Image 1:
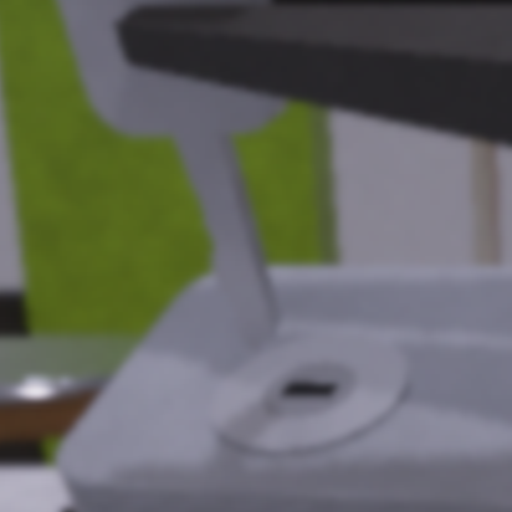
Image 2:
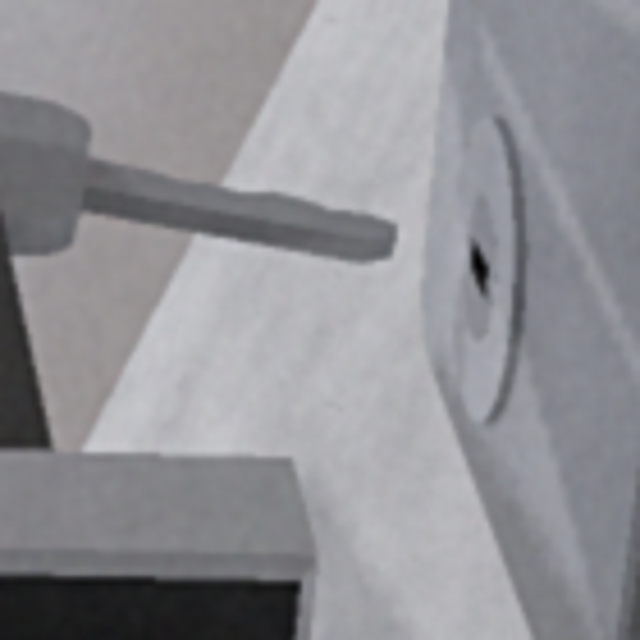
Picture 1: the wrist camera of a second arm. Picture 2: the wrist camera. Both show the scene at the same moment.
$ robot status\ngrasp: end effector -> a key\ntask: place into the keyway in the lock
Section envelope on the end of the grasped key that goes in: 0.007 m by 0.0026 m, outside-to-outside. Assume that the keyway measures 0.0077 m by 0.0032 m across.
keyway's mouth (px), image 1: (309, 389)
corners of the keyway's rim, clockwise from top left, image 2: (473, 235), (489, 267), (486, 301), (470, 268)
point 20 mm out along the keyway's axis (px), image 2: (253, 256)
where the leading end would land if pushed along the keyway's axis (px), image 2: (469, 244)
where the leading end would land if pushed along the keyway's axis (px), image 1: (274, 388)

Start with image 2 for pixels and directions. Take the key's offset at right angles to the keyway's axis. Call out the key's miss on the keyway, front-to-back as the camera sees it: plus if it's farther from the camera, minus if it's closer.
+4.9 mm

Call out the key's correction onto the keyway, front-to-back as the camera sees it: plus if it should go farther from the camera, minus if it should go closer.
-4.9 mm
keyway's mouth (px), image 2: (479, 267)
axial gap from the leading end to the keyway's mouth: 6.8 mm
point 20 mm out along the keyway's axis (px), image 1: (268, 256)
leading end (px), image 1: (260, 345)
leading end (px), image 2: (394, 240)
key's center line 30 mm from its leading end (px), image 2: (70, 180)
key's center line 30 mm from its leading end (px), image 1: (196, 118)

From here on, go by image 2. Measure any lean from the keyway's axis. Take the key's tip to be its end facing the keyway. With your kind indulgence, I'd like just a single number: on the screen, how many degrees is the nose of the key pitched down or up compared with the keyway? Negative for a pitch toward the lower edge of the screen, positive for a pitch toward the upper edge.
-7.9°

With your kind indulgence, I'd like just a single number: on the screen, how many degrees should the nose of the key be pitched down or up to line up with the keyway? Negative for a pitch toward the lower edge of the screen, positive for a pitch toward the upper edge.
+7.9°
